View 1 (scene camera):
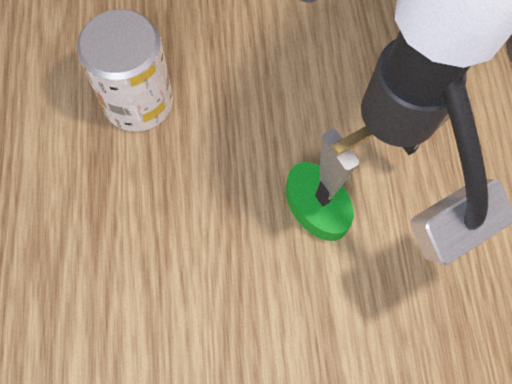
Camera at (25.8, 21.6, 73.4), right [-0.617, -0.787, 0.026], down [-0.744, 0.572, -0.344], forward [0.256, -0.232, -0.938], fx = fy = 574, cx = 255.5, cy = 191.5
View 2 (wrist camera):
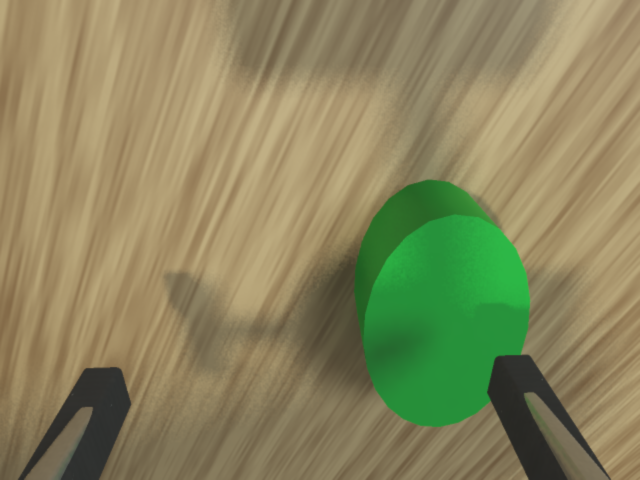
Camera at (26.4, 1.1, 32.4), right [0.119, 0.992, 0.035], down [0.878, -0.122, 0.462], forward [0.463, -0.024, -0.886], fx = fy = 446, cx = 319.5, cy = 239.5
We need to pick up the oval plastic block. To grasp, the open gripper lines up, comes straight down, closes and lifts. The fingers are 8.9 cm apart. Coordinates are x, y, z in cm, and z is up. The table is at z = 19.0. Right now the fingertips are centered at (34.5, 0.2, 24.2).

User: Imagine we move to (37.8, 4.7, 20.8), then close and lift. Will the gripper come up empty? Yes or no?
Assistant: No

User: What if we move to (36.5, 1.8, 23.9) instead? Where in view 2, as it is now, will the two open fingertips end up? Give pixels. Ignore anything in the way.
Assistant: (214, 423) and (538, 412)

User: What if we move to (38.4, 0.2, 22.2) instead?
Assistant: (188, 425) and (459, 415)
